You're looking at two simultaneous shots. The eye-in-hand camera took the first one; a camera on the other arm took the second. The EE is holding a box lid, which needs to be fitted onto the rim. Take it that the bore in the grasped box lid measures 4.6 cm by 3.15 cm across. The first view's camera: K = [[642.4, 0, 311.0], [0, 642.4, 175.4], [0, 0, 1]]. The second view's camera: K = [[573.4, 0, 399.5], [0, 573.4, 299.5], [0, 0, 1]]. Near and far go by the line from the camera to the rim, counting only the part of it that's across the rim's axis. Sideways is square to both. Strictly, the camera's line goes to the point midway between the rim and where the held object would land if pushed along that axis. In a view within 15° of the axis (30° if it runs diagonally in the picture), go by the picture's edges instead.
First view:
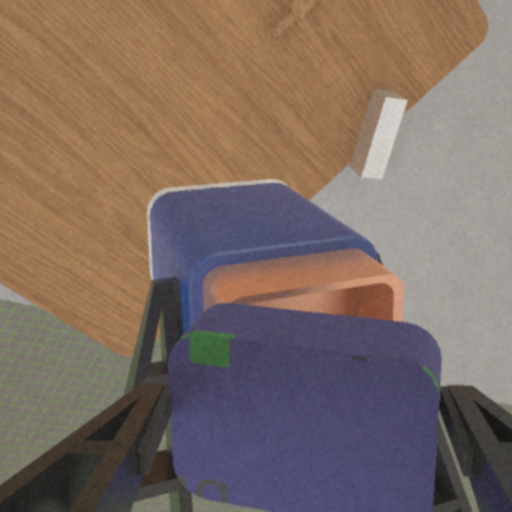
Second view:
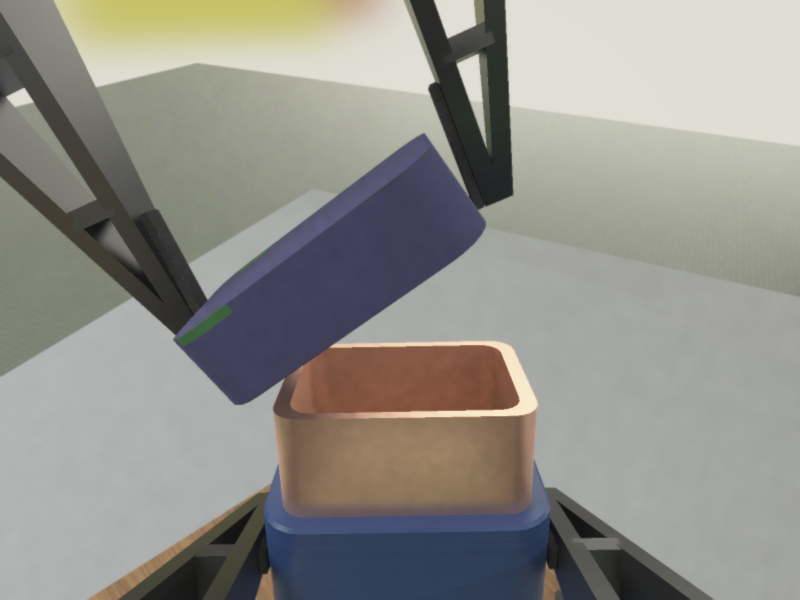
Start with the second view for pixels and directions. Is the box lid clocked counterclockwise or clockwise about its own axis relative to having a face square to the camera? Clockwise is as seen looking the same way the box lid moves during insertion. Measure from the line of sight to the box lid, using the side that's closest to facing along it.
clockwise

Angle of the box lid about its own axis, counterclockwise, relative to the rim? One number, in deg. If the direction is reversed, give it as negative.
0

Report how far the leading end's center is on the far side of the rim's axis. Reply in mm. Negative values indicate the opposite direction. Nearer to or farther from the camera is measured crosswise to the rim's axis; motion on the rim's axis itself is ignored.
0

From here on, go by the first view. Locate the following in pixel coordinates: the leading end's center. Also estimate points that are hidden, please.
[314, 391]

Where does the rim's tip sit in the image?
[318, 345]

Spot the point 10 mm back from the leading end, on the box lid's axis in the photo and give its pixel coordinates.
[302, 420]

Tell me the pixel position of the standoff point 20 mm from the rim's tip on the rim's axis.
[356, 390]

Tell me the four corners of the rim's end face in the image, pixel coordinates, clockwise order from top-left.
[222, 299], [404, 271], [399, 385], [225, 424]

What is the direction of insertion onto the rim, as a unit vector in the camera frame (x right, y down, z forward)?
[-0.38, -0.21, 0.90]

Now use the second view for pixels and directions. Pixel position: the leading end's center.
[358, 292]

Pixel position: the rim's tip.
[404, 375]

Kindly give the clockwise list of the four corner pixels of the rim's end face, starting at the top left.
[298, 344], [509, 340], [543, 415], [267, 420]

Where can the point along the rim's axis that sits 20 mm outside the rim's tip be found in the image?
[402, 272]

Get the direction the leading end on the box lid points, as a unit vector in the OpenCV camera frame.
[0.59, 0.76, 0.28]

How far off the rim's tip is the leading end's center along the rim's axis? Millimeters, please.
17 mm

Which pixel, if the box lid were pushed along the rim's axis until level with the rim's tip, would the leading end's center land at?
[362, 377]

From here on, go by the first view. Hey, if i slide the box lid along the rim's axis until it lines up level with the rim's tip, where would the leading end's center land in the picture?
[286, 354]

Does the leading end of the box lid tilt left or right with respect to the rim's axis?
right

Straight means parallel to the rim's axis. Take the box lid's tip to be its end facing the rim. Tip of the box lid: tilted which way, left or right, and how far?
29° to the right
